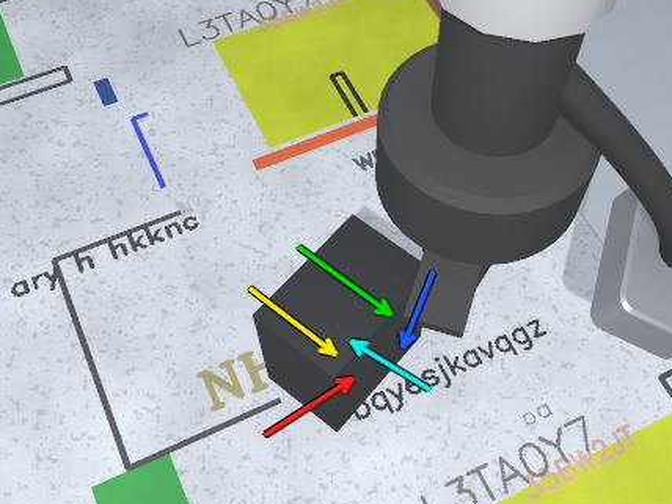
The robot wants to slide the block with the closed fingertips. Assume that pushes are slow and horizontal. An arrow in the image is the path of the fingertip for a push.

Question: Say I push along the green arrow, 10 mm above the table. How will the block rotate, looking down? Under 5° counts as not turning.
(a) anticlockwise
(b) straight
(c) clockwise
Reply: c
